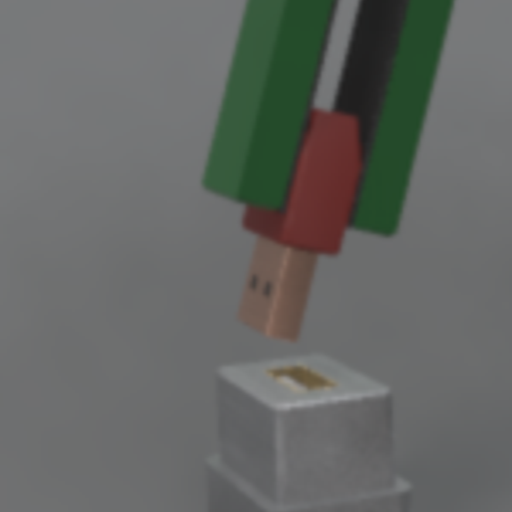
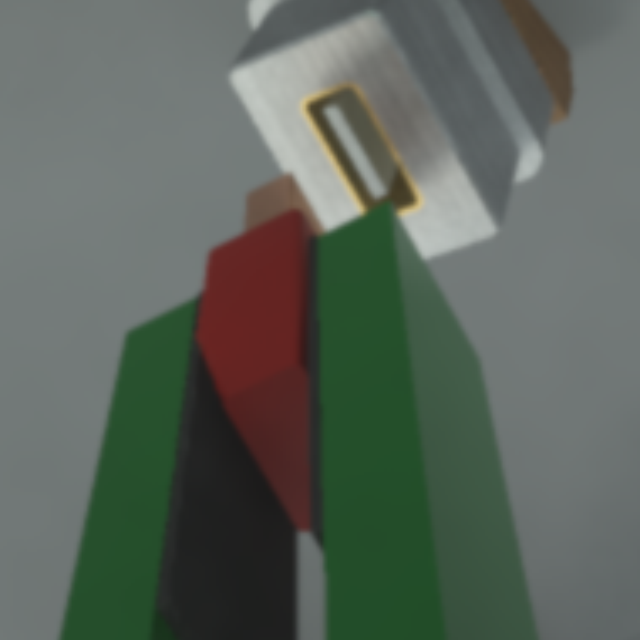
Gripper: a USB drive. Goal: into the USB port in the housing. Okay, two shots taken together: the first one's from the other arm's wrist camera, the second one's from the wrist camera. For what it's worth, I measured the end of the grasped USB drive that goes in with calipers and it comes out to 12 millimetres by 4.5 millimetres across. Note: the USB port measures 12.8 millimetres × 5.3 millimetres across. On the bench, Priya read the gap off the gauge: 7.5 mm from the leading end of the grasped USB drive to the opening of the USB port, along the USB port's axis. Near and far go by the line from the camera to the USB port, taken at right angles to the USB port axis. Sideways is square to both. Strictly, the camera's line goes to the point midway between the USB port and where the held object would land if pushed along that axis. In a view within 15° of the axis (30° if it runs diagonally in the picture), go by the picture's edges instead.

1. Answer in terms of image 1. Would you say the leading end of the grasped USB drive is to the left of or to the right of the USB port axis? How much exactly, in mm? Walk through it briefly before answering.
Tip at (266, 331), USB port at (300, 378)
Gap along the axis ≈ 7.5 mm
Pushed straight in, it lands at (268, 386)
Its miss has a component of 32.1 px to the left
Scale that way ≈ 7.57 px/mm
Offset = 32.1 / 7.57 = 4.2 mm
=> Left, 4.2 mm
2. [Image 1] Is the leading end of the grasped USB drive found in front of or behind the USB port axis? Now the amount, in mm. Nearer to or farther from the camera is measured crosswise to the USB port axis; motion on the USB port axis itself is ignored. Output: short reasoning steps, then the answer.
Image 1: tip at (266, 331), USB port at (300, 378)
Image 2: tip at (301, 238), USB port at (361, 153)
Let g be the gap along the axis, d the offset away from image 1's camera, and s the offset to the right in image 1
s ≈ -4.2 mm
In image 1 it looks 6.3 mm out along the axis: 0.97 g + 0.24 d = 6.3
In image 2 it looks 8.7 mm out along the axis: 0.56 g - 0.72 d - 0.41 s = 8.7
Solving: g = 7.5 mm, d = -3.9 mm
=> In front, 3.9 mm
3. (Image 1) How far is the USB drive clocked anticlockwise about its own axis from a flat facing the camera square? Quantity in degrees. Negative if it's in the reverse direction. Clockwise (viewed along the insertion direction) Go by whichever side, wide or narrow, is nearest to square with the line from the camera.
22
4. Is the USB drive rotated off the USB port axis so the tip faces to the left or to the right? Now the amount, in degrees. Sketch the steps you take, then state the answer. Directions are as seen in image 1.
Tip at (266, 331)
20 mm back along its center line: (302, 183)
If it were straight, that would be at (258, 180)
The difference has a component of 44.1 px to the right
At about 7.69 px/mm, that's 44.1 / 7.69 = 5.7 mm
Its rear end leans asin(5.7 / 20) = 17° that way, so its tip points to the left
=> Left, 17°
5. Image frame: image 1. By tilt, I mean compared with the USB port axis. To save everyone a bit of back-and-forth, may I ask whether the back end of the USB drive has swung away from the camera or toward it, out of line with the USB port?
Away
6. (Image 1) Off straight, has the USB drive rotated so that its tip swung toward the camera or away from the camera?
Toward the camera
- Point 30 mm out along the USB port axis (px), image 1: (290, 156)
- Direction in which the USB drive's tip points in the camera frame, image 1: [-0.24, 0.97, 0.00]
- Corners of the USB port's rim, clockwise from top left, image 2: (302, 103), (352, 84), (421, 203), (370, 220)
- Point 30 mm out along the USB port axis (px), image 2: (263, 374)
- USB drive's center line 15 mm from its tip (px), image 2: (301, 330)
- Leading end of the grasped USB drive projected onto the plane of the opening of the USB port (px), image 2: (323, 191)
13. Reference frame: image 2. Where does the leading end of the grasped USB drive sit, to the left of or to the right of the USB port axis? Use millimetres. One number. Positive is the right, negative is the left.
-1.7
